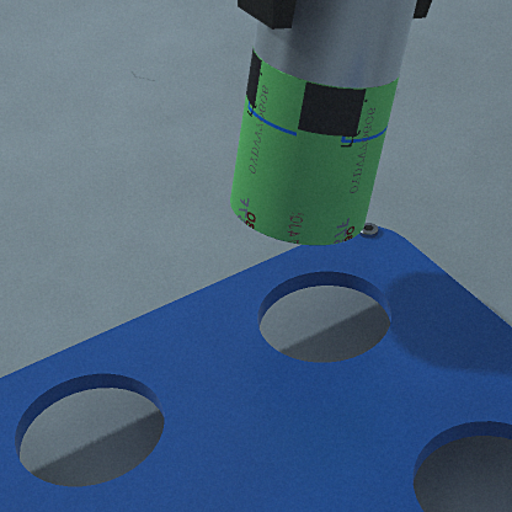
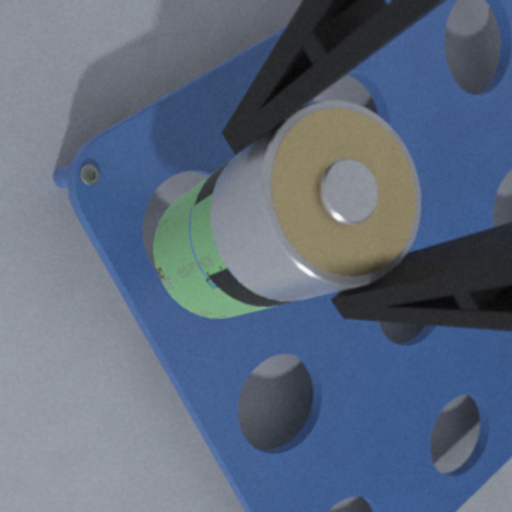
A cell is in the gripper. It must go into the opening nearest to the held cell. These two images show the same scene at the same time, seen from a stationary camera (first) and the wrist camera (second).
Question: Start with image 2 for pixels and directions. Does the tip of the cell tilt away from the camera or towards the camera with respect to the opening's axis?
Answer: away
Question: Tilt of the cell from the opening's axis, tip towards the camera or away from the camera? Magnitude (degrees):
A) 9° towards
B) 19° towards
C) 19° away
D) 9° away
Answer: D
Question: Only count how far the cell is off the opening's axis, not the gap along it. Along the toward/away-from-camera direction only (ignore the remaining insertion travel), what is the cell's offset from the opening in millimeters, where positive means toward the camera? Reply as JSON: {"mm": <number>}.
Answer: {"mm": 6.7}
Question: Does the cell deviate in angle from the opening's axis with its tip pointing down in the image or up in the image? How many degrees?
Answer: 12° down
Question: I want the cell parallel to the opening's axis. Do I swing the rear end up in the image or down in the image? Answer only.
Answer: down
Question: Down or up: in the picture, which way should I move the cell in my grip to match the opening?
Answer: up
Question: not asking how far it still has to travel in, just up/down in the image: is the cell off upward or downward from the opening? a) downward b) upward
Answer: a
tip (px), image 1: (297,210)
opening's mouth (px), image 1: (324,314)
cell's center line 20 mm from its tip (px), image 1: (316,114)
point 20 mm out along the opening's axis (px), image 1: (320,235)
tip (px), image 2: (214,254)
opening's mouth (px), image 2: (196,231)
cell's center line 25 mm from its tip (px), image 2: (268,229)
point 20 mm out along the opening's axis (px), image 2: (242,234)
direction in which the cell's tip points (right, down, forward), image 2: [-0.40, 0.00, 0.92]
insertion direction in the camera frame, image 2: [-0.53, -0.21, 0.82]
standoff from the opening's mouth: 20.9 mm
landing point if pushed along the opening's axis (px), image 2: (168,249)
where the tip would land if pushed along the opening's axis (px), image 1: (302,293)
